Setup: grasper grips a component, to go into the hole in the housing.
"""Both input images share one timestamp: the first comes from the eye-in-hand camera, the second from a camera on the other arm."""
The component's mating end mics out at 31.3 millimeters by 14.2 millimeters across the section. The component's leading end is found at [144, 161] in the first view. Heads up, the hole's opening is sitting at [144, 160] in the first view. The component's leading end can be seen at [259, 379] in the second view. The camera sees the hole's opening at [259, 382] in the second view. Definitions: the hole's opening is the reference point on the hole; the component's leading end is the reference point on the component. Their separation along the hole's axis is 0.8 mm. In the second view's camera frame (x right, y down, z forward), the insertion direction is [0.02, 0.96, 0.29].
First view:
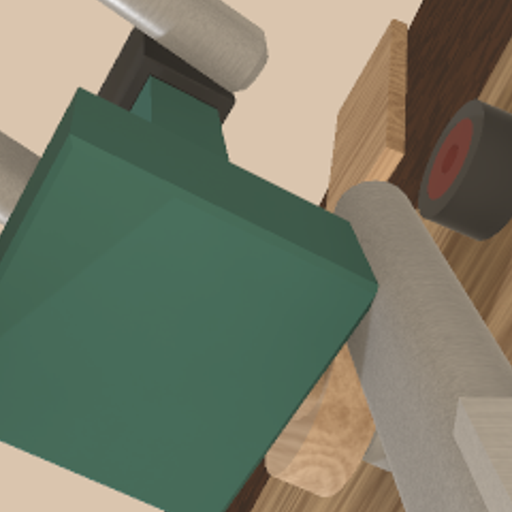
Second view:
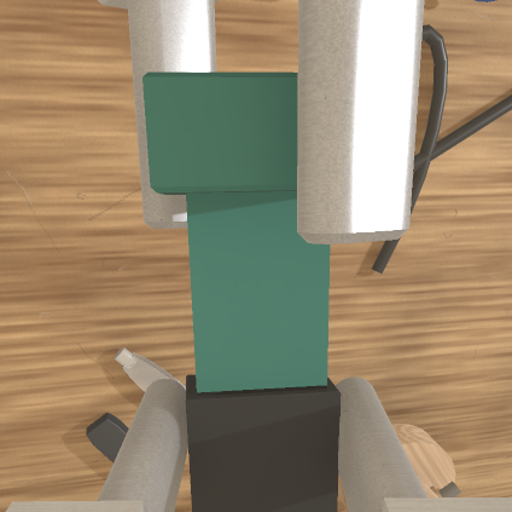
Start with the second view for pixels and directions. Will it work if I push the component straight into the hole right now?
Yes. It's lined up and straight, so guide it straight in.
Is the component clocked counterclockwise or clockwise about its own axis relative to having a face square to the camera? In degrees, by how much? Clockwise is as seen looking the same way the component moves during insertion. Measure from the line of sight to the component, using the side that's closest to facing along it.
Counterclockwise, 7°
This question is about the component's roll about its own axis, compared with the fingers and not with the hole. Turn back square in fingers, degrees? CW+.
-27°
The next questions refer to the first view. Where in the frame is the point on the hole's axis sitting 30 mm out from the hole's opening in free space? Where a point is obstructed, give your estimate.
[144, 230]
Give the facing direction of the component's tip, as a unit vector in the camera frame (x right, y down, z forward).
[0.01, -0.37, 0.93]
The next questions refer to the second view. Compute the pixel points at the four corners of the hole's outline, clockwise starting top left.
[195, 376], [314, 370], [328, 388], [196, 396]
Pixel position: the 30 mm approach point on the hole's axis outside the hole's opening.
[257, 261]
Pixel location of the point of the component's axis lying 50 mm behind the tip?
[255, 166]
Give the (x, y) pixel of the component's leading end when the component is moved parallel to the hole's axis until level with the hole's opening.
[259, 382]
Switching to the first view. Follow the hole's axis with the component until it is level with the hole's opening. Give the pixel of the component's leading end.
[144, 160]
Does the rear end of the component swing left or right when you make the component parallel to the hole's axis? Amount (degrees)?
0°
